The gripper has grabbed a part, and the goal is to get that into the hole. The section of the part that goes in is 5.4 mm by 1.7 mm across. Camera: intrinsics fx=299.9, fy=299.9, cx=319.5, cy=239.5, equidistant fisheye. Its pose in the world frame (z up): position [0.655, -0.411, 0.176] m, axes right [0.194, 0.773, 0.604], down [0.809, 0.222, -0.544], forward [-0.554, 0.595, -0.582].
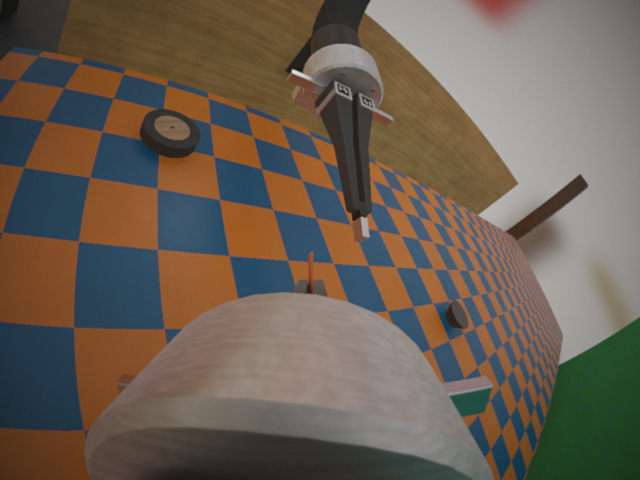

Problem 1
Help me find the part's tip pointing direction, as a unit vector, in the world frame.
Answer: [-0.97, 0.05, 0.22]

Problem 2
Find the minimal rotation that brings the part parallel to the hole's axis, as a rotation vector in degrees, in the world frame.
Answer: [1, 1, 3]

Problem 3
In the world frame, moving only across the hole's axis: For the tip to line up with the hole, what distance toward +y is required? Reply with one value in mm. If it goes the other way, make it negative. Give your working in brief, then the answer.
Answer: Move to the right ≈ 34.6 mm, along [0.17, 0.72, 0.67]
Move further from the camera ≈ -0.8 mm, along [-0.17, 0.69, -0.70]
y: 34.6 × 0.72 + -0.8 × 0.69 = 24.4 mm
=> 24.4

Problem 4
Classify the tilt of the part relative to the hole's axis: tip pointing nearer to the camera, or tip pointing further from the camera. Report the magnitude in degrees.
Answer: further, 3°

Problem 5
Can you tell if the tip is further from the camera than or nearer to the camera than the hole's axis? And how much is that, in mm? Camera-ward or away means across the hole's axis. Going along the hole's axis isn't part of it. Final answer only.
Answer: further, 0.8 mm
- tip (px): (310, 253)
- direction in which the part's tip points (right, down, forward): [-0.01, -0.90, 0.44]
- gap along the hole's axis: 7.0 mm
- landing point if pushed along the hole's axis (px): (310, 243)
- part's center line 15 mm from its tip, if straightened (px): (311, 275)
